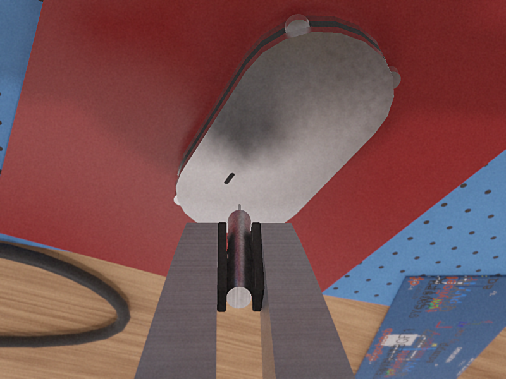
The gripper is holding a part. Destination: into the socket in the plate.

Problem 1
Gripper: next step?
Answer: Roll the part 27° clockwise, as seen from its tail end. Shift the part 0.3 cm left and 0.3 cm towards the camera. Then slide it straight in.
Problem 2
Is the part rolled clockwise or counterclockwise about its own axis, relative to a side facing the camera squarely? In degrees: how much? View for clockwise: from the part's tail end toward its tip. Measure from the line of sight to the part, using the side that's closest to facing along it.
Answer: clockwise, 1°
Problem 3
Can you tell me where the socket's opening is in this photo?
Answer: [229, 178]
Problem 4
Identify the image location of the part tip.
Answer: [239, 208]
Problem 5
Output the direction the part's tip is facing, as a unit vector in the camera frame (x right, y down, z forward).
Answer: [-0.02, -0.72, 0.69]
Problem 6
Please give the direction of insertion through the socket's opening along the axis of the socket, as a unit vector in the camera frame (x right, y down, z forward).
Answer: [-0.03, -0.73, 0.68]
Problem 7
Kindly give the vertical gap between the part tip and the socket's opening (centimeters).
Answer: 0.8 cm
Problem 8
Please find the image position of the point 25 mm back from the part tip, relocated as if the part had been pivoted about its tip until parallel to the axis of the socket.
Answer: [240, 295]
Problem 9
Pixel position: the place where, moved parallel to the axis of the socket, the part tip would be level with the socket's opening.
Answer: [239, 186]
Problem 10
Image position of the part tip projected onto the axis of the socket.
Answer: [229, 200]
